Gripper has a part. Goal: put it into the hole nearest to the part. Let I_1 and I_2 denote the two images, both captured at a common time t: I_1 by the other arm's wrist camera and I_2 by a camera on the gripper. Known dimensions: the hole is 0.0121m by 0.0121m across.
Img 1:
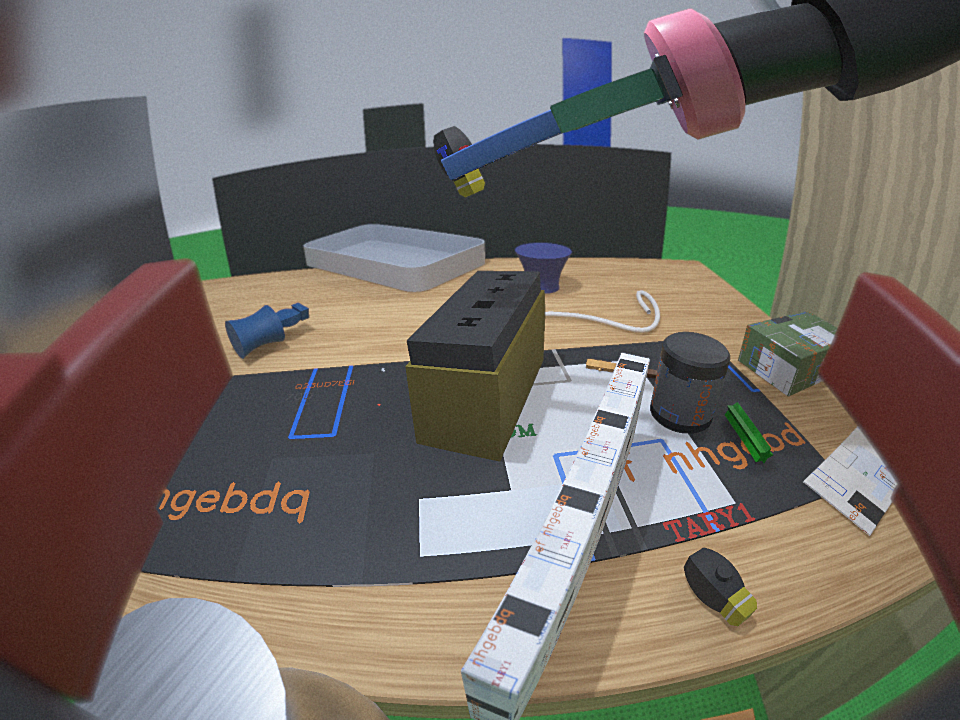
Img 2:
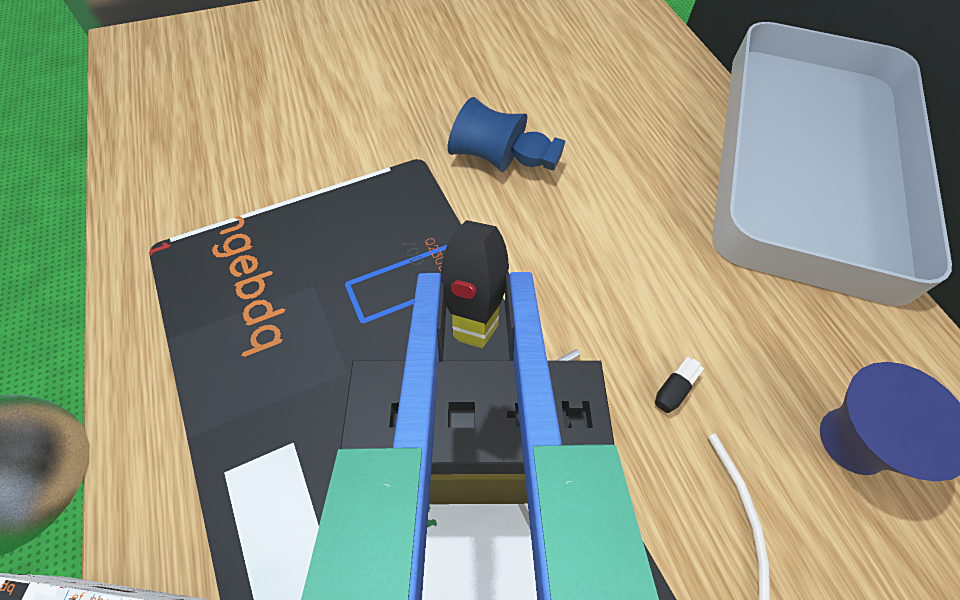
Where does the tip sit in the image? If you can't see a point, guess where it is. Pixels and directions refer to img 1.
(474, 193)
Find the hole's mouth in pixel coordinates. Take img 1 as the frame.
(483, 304)
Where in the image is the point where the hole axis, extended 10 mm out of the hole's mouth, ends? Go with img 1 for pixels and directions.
(481, 289)
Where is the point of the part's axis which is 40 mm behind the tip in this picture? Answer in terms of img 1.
(445, 133)
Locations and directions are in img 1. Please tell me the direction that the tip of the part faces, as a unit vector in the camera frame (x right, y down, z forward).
[0.42, 0.83, 0.36]
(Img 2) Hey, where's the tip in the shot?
(476, 337)
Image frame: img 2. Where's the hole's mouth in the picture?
(461, 414)
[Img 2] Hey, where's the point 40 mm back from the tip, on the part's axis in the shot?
(474, 234)
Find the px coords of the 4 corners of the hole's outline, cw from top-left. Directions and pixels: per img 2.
(448, 402), (474, 402), (474, 427), (447, 427)
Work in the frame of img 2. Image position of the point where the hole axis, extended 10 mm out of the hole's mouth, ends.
(461, 406)
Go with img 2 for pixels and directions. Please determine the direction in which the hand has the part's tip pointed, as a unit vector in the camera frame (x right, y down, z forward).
[0.01, 0.81, 0.59]
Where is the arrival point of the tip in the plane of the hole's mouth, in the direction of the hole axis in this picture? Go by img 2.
(473, 414)
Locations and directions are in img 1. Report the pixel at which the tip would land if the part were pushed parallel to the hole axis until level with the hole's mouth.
(485, 301)
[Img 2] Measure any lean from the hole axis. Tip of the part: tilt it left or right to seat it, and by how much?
Left by 2°
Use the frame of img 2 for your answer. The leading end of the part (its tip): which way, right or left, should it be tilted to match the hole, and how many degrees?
Left, 2°
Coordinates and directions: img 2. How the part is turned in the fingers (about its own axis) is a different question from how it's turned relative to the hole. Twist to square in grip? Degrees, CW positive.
-26°
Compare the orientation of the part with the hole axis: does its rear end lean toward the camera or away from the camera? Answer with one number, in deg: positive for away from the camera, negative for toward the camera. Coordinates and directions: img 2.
20
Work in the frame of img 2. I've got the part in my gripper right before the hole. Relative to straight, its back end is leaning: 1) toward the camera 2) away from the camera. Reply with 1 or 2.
2
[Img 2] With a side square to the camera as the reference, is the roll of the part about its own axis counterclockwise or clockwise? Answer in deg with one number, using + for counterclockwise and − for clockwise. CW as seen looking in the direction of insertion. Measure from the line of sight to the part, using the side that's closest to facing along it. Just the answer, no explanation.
-26
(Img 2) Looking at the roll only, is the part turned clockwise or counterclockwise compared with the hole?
Clockwise
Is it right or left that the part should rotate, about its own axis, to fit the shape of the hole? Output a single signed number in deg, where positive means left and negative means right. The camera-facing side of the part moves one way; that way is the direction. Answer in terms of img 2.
-26
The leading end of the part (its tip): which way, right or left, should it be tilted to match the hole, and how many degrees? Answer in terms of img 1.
Left, 19°
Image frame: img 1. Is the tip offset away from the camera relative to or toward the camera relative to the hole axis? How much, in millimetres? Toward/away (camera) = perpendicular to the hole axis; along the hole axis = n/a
Away, 5 mm
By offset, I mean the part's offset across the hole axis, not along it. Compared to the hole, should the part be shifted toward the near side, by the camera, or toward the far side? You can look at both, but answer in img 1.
Toward the near side, 5 mm.
